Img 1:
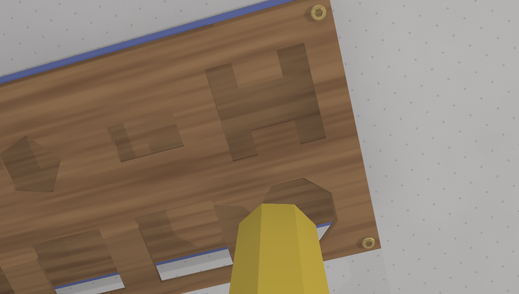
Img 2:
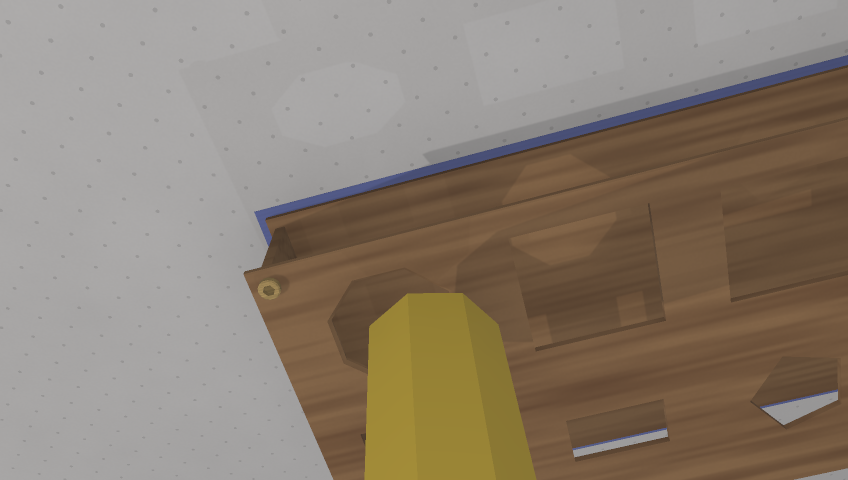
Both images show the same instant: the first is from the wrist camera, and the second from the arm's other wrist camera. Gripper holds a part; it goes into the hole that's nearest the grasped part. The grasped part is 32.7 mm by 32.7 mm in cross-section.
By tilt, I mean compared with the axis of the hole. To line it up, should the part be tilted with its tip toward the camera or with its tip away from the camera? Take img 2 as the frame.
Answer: Tilt it 2° with its tip away from the camera.
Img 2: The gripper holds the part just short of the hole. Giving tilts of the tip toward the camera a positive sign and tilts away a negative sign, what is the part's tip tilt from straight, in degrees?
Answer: +2°
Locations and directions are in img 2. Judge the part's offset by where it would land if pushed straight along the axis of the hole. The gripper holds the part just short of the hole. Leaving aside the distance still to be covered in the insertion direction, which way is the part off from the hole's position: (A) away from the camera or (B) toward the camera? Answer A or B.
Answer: B
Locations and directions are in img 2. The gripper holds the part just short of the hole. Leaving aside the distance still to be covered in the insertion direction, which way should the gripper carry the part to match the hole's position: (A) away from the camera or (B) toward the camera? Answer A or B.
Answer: A
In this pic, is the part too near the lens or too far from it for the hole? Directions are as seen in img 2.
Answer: Too near
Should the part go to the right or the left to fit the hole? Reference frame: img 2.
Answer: It should go to the left.
